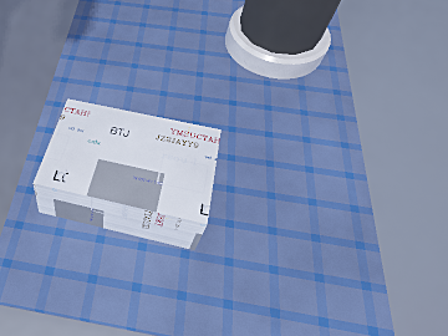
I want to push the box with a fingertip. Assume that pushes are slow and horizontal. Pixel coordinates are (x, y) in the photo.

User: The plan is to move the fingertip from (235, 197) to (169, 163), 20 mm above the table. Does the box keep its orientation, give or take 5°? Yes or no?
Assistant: No
